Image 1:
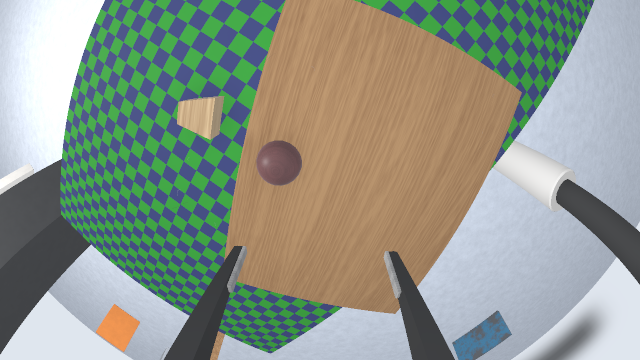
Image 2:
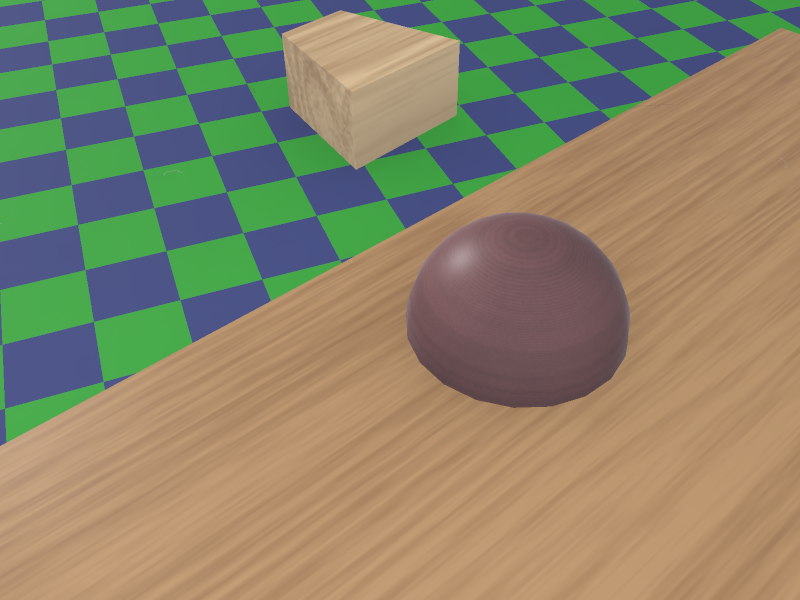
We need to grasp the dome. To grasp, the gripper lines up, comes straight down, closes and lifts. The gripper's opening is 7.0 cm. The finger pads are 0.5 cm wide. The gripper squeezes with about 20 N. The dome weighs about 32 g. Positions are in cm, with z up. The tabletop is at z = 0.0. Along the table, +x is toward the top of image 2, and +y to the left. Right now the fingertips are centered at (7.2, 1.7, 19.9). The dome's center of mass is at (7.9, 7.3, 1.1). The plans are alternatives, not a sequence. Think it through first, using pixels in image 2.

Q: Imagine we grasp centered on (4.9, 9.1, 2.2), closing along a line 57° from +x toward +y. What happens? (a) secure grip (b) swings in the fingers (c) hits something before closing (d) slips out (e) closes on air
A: Open fingertips: (331, 289) and (605, 411)
Their height above the table: 2.2 cm
Way in: clear.
Between the pads: nothing. They close 1.2 cm to the side of it.
Answer: e

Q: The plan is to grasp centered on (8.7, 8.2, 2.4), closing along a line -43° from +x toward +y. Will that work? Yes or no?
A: Open fingertips: (392, 300) and (564, 175)
Their height above the table: 2.4 cm
Way in: clear.
The fingers overlap it by 0.4 cm from their tips.
They meet a corner or a slope.
That's too steep for friction to hold.
Answer: No
